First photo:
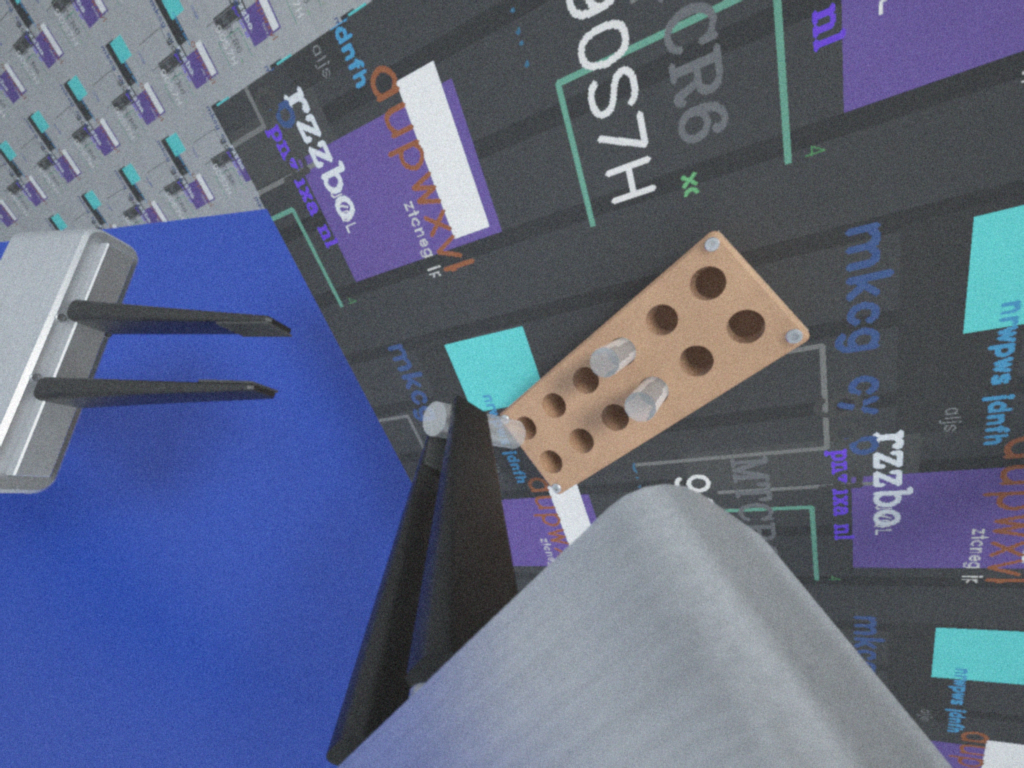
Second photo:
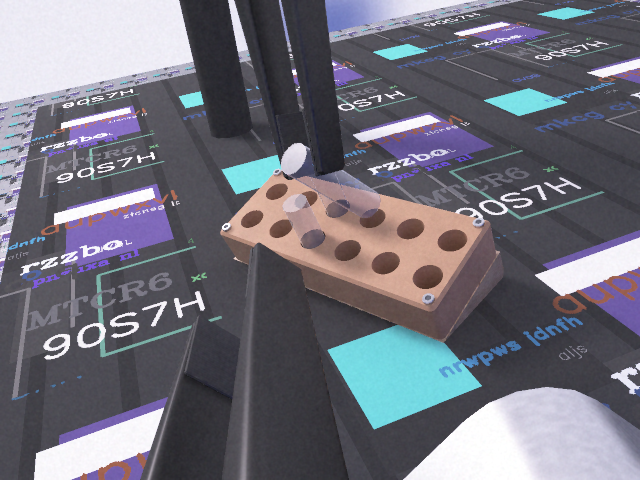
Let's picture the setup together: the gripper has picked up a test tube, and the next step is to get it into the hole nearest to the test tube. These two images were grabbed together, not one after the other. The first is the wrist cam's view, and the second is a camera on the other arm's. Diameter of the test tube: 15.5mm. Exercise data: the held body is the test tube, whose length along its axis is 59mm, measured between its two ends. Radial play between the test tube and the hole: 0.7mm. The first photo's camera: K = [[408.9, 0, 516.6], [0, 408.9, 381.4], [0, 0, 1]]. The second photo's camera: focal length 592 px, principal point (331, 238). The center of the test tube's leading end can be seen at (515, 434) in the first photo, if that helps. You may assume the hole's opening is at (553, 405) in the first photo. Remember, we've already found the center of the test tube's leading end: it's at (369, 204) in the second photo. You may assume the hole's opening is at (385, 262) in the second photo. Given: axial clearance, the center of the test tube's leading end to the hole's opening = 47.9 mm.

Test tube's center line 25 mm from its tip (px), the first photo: (485, 428)
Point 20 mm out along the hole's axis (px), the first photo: (540, 414)
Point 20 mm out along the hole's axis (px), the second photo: (376, 240)
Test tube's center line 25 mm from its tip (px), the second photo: (339, 186)
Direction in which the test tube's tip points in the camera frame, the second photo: [0.63, 0.31, 0.71]
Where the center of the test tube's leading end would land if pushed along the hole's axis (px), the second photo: (391, 263)
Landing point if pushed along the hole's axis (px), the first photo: (550, 410)

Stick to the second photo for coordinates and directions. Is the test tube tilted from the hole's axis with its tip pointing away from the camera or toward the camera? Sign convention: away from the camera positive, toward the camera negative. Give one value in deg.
12

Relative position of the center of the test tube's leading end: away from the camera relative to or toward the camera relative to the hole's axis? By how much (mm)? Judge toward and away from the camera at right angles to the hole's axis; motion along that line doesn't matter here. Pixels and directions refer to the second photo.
2.2 mm toward

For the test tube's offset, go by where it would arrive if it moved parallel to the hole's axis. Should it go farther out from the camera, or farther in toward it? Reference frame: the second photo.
Farther out from the camera, 2.2 mm.

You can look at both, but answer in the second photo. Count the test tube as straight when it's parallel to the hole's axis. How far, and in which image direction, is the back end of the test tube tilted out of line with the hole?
24° to the left

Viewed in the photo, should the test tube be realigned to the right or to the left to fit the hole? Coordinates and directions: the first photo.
Right

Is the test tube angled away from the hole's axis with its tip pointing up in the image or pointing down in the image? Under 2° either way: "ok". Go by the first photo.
Down

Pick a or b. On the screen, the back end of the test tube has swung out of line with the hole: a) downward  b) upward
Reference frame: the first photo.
b
